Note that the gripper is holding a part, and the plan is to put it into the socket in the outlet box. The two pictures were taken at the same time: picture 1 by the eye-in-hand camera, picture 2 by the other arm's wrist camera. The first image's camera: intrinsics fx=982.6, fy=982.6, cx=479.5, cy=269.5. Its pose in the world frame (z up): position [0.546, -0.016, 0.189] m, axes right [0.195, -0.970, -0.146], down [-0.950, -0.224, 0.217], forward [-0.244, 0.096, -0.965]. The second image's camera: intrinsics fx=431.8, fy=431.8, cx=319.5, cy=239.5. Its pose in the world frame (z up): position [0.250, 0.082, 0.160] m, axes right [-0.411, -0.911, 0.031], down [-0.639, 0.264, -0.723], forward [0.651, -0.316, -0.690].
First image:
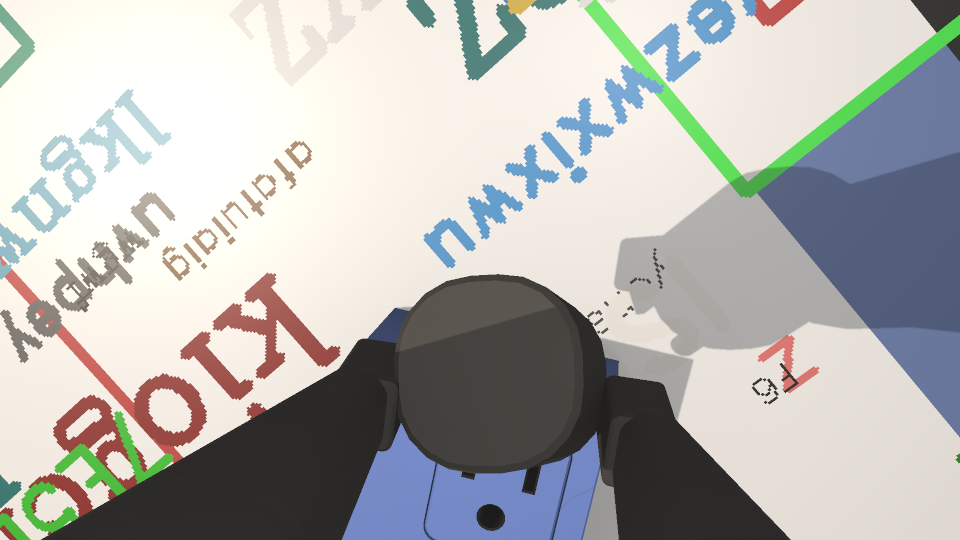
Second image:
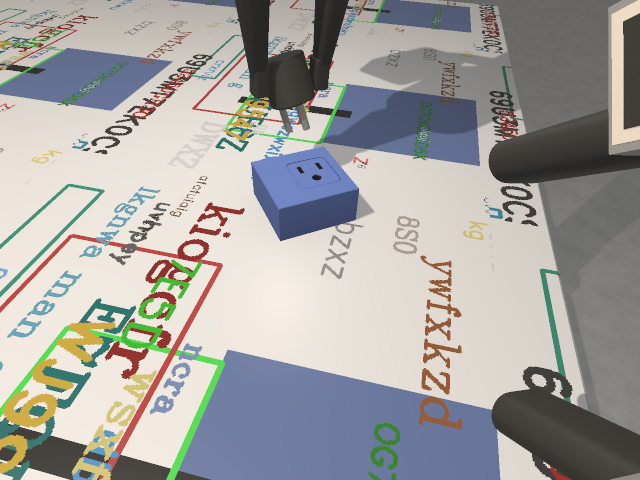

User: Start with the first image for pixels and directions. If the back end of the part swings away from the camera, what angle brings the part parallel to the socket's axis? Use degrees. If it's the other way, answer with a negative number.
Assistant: +18.6
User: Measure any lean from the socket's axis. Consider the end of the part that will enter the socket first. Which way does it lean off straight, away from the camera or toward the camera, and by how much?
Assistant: Away from the camera, 18.6°
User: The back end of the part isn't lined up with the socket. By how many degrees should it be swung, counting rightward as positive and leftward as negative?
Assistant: +11.1°
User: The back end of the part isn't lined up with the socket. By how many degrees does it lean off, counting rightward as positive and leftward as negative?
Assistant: -11.1°
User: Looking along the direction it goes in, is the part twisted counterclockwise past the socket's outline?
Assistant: Yes.
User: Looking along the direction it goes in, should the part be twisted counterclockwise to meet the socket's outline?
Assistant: No.
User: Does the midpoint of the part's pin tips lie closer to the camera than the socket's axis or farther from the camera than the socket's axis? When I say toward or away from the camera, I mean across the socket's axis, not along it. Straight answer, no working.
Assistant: closer
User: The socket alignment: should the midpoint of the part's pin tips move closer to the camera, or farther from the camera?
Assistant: farther
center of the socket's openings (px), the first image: [496, 491]
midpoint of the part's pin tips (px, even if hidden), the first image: [544, 383]
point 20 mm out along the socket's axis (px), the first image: [482, 539]
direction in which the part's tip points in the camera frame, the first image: [0.25, 0.14, 0.96]
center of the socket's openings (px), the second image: [312, 172]
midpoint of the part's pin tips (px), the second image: [301, 128]
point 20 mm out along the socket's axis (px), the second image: [313, 144]
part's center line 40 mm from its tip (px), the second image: [282, 65]
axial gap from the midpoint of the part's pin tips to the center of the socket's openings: 13.5 mm
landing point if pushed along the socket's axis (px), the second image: [301, 146]
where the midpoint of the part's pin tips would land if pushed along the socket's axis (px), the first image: [550, 360]
